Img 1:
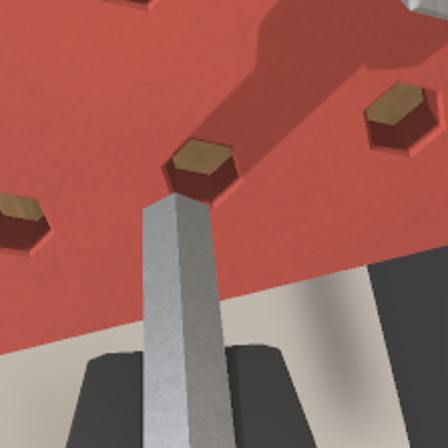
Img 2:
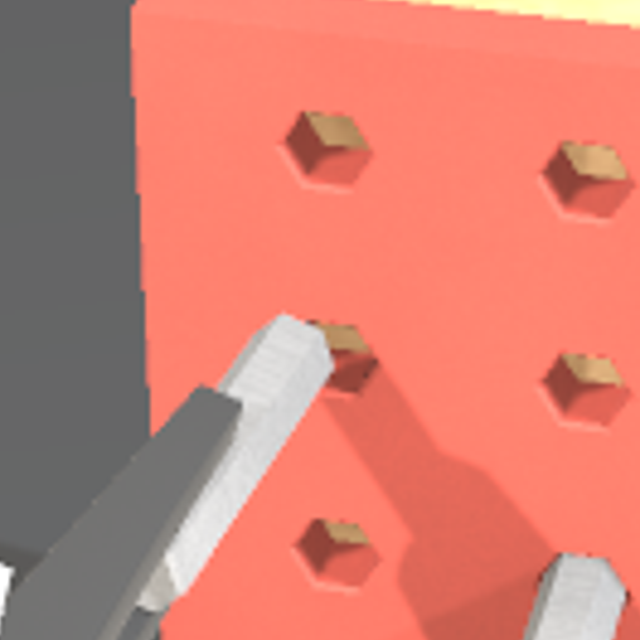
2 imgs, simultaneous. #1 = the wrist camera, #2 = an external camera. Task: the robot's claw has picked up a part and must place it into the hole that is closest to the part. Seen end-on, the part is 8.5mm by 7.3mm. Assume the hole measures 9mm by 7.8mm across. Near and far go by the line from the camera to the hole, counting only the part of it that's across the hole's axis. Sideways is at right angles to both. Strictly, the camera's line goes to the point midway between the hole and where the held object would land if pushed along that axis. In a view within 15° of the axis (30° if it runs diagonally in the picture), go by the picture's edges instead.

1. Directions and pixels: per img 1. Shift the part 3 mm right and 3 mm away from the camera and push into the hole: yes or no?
No. That move goes the wrong way. Tilt the part's rear end 6.4 degrees towards the camera, pivoting on its tip. Turn it 14.4 degrees counterclockwise, as seen from its rear end. Move the part 3 mm right and 3 mm towards the camera. Then slide it straight in.
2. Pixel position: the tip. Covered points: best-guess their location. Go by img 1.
(176, 219)
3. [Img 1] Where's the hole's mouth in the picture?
(202, 174)
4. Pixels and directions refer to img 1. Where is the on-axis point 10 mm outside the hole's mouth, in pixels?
(206, 221)
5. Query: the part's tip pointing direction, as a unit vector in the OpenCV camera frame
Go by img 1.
[-0.06, -0.62, 0.78]
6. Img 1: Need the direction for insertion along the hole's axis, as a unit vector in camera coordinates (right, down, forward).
[-0.03, -0.53, 0.85]
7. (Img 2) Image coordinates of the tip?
(295, 347)
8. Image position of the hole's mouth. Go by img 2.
(331, 360)
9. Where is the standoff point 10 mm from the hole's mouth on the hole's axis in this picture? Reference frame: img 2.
(305, 419)
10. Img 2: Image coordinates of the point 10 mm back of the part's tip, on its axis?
(256, 405)
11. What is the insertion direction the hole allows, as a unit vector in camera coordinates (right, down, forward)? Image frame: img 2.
[0.23, -0.46, 0.86]
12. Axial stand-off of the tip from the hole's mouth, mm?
4 mm
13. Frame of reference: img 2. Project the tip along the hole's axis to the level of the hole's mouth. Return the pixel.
(307, 323)
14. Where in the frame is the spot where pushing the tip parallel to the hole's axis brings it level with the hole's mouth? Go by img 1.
(176, 199)
